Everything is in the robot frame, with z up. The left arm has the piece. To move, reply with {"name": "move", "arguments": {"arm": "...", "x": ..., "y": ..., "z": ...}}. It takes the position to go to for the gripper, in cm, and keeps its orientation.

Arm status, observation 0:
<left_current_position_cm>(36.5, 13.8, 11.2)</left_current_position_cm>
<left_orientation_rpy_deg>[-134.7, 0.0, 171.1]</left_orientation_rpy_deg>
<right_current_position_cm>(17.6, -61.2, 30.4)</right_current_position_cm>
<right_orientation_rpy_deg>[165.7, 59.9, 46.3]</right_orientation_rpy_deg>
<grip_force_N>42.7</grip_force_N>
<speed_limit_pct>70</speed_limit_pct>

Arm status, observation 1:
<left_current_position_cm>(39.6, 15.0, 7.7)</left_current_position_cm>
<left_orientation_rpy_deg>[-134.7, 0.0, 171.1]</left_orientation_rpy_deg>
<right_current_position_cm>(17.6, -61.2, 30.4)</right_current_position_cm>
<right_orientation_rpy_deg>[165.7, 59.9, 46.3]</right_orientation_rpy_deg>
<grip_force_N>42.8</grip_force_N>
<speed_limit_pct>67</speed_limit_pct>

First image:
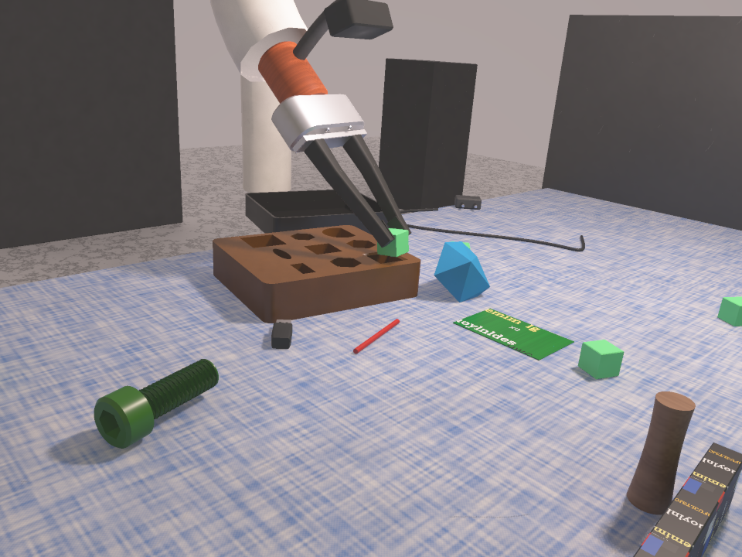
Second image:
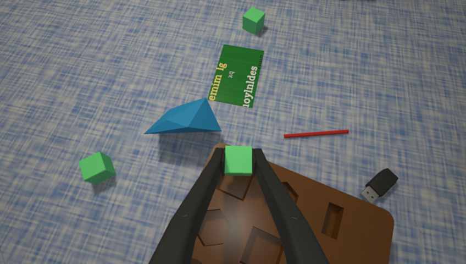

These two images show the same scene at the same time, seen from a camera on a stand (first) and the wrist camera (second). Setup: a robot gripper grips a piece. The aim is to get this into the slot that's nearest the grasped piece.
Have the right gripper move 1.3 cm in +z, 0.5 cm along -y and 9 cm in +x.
{"name": "move", "arguments": {"arm": "right", "x": 26.6, "y": -61.7, "z": 31.7}}
